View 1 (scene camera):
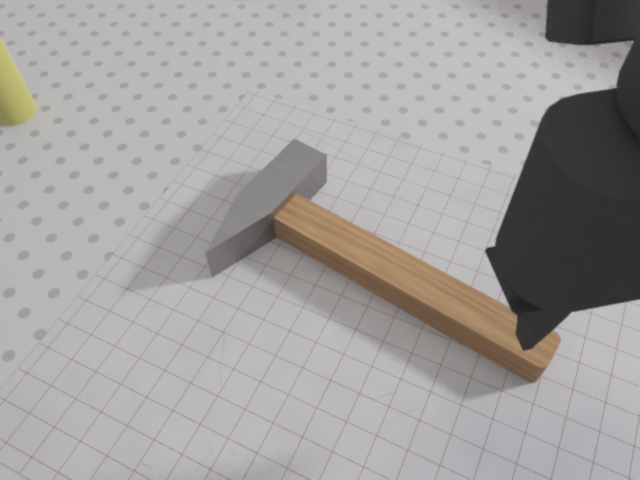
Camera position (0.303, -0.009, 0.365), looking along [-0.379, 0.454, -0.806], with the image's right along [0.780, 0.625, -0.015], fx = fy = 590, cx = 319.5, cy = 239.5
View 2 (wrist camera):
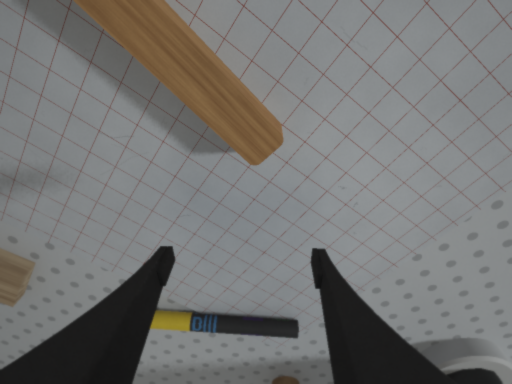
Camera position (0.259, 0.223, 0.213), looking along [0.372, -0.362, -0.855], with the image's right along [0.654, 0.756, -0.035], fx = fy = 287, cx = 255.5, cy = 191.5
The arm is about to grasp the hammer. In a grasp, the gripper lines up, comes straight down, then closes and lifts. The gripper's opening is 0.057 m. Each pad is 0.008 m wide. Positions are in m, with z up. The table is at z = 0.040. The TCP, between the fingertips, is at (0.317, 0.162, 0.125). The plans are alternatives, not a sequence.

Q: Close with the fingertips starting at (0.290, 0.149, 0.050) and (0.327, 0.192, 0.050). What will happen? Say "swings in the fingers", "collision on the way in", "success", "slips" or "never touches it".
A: slips

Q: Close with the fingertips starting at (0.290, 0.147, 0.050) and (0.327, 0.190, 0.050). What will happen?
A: It slips out as the fingers close.
